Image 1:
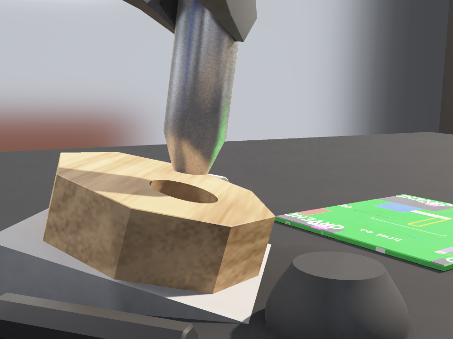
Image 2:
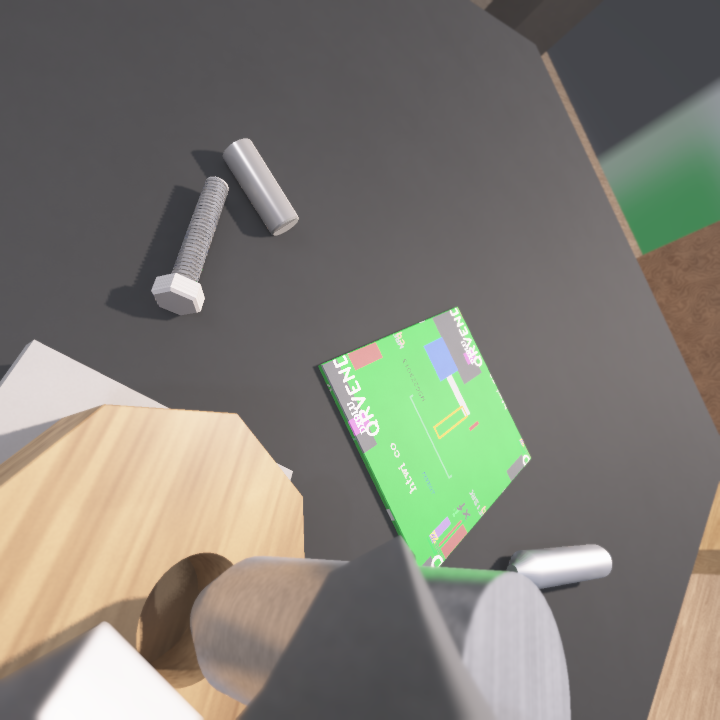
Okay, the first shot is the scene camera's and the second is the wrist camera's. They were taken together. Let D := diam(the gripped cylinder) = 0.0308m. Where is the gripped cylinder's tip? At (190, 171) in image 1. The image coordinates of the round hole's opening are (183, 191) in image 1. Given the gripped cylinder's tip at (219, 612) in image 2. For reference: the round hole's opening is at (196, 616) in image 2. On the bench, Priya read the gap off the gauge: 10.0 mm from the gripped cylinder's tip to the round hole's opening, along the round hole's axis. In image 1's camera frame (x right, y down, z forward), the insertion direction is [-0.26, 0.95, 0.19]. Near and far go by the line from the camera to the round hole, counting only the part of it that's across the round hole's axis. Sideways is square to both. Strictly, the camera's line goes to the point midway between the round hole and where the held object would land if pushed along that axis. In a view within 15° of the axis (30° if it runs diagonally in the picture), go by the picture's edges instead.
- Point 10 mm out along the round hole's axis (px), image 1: (188, 171)
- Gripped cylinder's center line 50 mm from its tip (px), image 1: (203, 69)
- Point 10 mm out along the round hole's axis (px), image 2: (216, 622)
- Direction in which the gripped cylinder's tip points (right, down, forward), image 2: [-0.69, 0.27, 0.67]
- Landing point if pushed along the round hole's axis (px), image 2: (200, 607)
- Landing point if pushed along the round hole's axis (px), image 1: (185, 190)
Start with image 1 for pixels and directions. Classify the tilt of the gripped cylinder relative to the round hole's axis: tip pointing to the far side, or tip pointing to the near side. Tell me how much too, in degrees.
Near side, 1.5°
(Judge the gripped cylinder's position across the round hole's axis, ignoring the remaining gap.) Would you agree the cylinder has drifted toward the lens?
No
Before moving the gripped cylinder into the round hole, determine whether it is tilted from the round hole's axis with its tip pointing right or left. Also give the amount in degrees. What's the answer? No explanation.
Right, 7.3°
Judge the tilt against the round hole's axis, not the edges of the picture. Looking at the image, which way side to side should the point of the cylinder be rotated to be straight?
Left
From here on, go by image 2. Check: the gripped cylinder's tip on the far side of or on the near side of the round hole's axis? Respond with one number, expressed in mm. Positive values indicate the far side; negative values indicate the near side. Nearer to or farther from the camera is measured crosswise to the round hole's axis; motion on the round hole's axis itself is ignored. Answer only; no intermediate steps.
+0.1
